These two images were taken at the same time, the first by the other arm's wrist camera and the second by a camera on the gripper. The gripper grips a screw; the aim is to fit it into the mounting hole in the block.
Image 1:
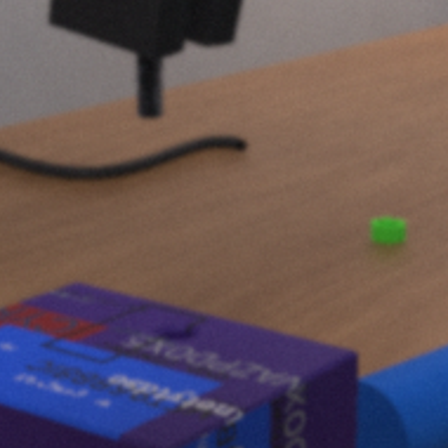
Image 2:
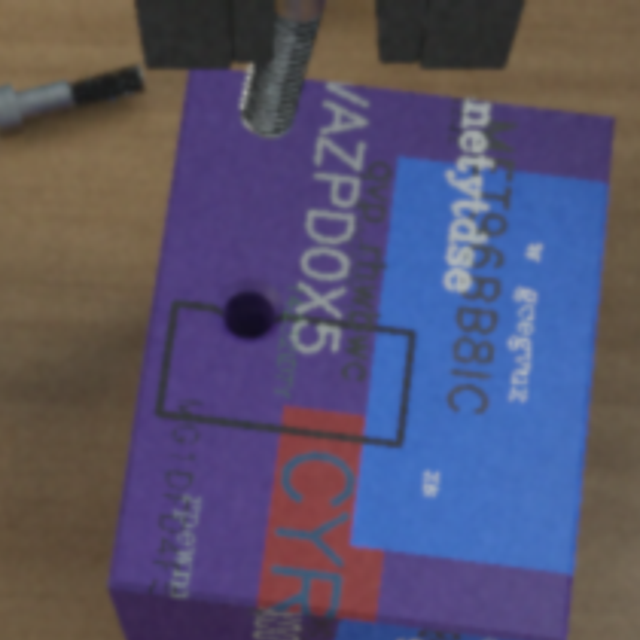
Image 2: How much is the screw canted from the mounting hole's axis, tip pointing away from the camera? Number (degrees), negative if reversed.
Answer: -6
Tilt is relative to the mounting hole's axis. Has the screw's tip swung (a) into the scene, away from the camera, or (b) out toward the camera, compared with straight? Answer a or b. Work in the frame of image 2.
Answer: b
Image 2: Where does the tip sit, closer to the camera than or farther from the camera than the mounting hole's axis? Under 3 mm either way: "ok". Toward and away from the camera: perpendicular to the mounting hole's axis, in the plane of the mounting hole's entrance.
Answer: closer
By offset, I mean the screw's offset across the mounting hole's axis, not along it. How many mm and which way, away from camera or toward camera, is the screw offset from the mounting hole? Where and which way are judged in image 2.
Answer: 3.6 mm toward the camera.
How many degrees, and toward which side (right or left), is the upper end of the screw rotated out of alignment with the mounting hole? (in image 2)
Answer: 9° to the right
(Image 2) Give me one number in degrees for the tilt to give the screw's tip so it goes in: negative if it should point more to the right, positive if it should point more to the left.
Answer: -9°
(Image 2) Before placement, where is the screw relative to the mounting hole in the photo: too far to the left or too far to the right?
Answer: It's too far to the right.
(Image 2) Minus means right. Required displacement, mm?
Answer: 1.1 mm
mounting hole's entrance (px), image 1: (177, 331)
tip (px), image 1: (150, 114)
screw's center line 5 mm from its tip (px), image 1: (149, 82)
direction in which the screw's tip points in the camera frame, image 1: [-0.06, 0.89, 0.45]
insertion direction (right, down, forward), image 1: [-0.03, 0.96, 0.27]
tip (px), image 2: (266, 116)
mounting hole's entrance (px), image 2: (248, 310)
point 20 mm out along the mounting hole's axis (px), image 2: (250, 183)
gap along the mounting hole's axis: 33.0 mm
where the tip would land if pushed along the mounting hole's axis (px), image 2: (259, 345)
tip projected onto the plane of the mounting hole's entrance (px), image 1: (153, 329)
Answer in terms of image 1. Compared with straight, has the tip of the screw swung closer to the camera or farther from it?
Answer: farther
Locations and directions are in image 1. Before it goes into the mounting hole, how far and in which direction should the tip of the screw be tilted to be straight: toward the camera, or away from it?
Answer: 11° toward the camera
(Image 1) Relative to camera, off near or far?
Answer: Far
